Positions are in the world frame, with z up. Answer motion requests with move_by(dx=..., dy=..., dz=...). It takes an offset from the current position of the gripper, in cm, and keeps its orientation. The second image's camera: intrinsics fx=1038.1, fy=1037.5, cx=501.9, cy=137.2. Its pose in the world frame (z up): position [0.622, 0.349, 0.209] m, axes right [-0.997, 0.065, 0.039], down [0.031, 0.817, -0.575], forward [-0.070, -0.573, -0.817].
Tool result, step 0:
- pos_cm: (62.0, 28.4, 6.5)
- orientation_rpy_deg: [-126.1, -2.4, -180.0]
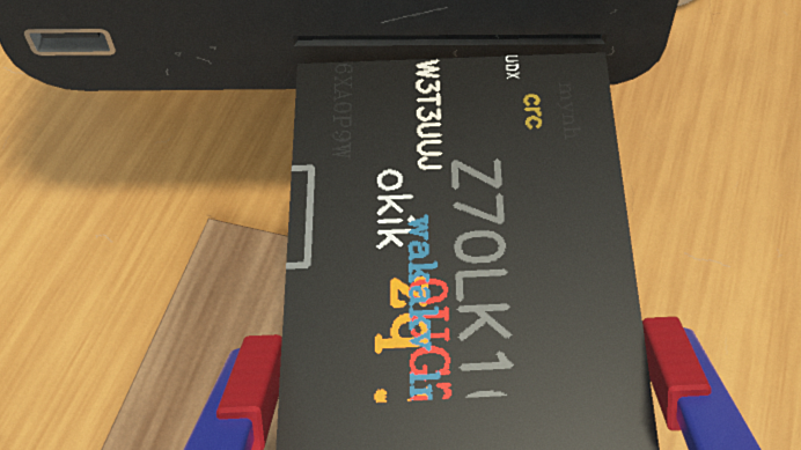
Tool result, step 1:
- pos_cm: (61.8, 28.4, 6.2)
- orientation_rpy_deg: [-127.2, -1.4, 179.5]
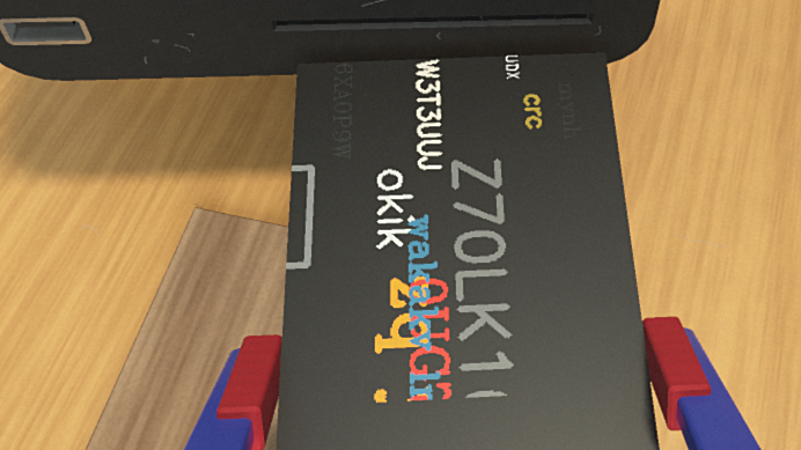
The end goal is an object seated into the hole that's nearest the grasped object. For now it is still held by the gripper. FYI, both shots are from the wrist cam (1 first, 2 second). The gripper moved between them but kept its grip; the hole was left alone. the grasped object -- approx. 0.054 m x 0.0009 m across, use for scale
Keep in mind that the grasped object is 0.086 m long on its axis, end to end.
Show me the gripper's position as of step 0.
(62.0, 28.4, 6.5)
